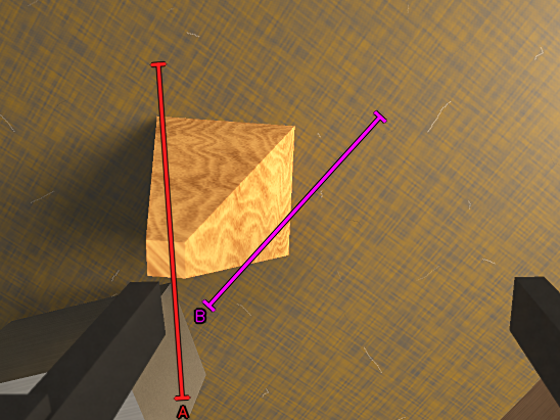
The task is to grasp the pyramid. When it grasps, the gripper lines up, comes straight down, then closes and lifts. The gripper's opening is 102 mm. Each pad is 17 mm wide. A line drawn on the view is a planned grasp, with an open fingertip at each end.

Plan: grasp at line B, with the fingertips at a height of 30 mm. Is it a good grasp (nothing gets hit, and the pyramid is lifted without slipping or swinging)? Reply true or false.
false
